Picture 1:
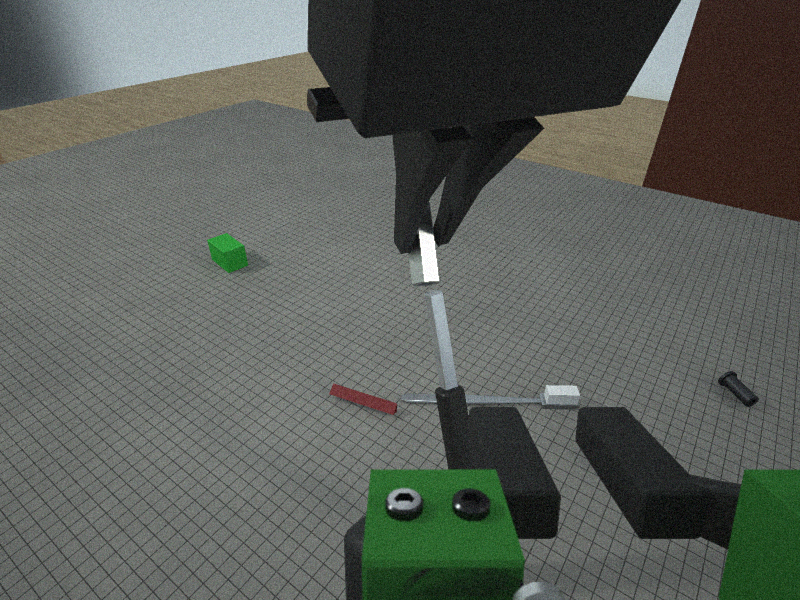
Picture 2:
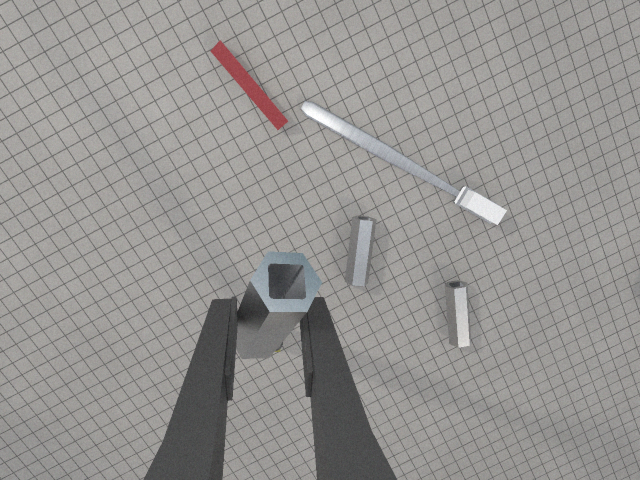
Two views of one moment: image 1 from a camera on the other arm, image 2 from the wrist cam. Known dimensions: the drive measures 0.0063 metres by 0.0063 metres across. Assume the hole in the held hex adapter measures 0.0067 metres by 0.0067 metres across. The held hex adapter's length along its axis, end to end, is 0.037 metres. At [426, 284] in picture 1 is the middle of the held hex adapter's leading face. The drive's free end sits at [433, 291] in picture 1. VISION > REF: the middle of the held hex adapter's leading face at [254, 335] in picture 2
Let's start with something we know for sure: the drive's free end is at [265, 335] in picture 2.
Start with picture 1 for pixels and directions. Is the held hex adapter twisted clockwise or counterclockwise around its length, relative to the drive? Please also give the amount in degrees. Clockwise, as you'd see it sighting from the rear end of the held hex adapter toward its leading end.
counterclockwise, 2°
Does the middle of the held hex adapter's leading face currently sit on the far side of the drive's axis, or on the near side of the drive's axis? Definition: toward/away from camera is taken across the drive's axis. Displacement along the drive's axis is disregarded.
near side
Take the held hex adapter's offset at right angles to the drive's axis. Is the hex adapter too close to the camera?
Yes.
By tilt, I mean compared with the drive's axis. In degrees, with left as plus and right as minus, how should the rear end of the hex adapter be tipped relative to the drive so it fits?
+3°
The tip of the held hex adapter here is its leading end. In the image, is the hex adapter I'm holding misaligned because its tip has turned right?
No
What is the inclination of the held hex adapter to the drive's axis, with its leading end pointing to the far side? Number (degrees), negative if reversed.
-19
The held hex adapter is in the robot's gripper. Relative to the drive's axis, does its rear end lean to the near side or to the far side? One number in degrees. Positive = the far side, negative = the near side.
19
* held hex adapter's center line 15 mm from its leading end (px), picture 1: [422, 250]
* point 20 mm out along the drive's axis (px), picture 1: [425, 245]
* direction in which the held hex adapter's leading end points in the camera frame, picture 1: [0.11, 0.99, -0.11]
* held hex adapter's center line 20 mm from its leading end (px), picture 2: [269, 310]
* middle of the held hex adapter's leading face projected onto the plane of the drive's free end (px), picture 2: [255, 335]
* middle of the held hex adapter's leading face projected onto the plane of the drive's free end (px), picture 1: [427, 292]
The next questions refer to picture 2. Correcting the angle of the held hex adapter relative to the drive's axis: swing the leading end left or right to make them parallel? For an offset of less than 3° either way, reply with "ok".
right
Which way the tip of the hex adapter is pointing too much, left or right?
It points too much to the left.
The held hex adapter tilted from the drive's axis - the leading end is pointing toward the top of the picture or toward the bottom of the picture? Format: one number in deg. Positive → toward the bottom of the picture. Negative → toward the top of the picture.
16
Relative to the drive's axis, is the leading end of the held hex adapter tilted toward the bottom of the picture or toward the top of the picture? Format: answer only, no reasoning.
down
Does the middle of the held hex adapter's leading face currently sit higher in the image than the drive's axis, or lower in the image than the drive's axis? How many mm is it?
higher, 0.1 mm
